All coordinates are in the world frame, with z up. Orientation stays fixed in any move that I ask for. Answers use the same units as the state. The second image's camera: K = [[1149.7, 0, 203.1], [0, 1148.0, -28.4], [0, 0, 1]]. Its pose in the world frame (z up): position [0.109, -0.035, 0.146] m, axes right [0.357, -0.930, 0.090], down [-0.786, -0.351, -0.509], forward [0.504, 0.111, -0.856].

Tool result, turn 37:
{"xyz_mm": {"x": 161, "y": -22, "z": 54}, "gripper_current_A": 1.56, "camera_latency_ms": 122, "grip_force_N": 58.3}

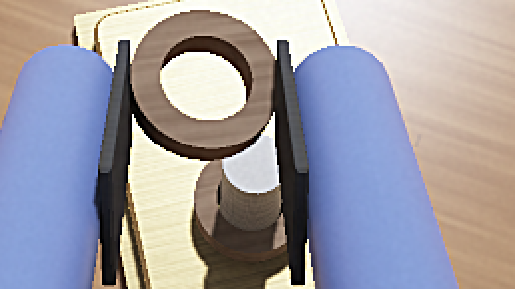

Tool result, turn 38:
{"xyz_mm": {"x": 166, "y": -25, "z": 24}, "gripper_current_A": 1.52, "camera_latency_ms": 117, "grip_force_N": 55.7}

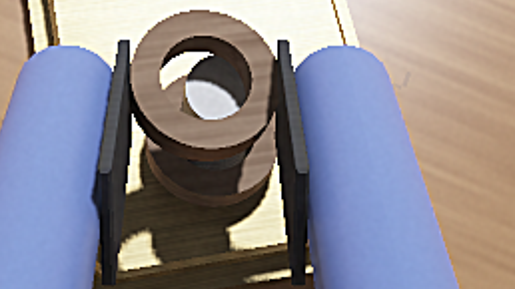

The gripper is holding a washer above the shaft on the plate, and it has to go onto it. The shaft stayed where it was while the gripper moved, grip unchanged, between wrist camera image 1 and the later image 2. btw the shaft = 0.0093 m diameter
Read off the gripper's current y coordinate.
-25 mm
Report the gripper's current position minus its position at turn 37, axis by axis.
{"x": 5, "y": -3, "z": -30}
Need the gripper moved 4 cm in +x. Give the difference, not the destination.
{"x": 40, "y": 0, "z": 0}
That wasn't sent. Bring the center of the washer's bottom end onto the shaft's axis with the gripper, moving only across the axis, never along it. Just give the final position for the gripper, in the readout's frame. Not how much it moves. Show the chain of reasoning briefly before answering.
Now at {"x": 166, "y": -25, "z": 24}
Move by {"x": 2, "y": -2, "z": 0}
x: 166 + 2 = 168
y: -25 - 2 = -27
z: 24 + 0 = 24
Answer: {"x": 168, "y": -27, "z": 24}
